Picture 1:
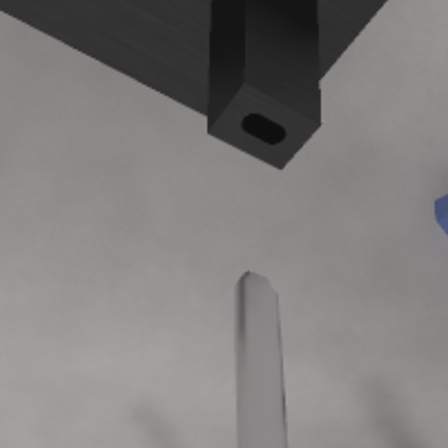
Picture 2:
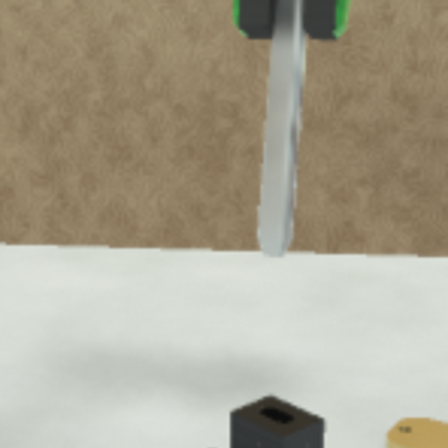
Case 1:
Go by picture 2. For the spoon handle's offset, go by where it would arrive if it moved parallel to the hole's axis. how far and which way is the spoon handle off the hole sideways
1.1 mm left

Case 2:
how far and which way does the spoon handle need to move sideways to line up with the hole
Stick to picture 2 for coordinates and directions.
1.1 mm right

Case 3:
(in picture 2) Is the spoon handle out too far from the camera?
Yes

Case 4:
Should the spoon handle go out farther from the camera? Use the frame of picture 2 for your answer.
No

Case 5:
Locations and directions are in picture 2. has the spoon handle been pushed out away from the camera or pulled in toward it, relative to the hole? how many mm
pushed out away from the camera, 2.3 mm

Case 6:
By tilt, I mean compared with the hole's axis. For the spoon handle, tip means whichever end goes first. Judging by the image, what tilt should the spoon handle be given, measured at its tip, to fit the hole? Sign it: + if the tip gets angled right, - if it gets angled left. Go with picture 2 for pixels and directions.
4°

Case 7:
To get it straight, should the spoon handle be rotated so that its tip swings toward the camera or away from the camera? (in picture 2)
Away from the camera

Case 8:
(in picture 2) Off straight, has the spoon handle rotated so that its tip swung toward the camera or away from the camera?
Toward the camera
